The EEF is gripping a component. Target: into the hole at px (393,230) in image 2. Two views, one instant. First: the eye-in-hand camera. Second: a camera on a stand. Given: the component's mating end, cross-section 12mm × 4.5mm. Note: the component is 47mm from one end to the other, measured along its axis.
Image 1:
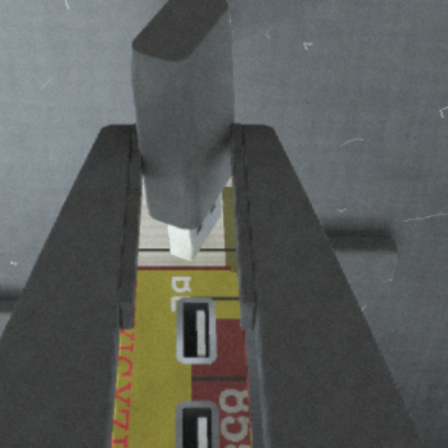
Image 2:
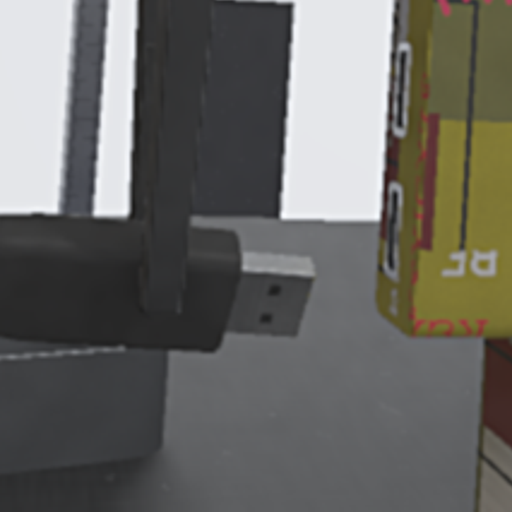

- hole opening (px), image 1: (196, 329)
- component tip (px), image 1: (196, 234)
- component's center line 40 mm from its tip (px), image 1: (183, 62)
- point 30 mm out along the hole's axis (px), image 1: (197, 208)
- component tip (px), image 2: (304, 297)
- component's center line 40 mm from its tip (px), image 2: (37, 277)
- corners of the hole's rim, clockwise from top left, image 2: (391, 188), (399, 192), (395, 272), (387, 267)
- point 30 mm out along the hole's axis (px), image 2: (201, 227)
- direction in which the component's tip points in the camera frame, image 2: [0.92, 0.16, 0.35]
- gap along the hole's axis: 13.5 mm
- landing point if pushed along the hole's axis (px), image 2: (389, 297)
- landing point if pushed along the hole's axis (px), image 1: (195, 284)
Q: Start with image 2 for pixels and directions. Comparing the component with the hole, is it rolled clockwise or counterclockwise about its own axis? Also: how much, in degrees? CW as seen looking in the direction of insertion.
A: clockwise, 27°
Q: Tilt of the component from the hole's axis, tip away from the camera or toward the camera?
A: away
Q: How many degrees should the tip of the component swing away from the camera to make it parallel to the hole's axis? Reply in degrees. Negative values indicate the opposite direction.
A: -4
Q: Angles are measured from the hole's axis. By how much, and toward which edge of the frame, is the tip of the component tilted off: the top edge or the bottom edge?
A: 4° toward the bottom edge
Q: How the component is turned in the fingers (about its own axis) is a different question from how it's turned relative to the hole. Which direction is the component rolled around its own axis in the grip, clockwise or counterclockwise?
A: clockwise
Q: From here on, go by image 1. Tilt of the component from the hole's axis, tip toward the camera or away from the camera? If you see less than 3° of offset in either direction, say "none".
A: away
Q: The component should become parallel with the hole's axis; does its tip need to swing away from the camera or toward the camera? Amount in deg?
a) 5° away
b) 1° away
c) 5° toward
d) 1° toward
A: c
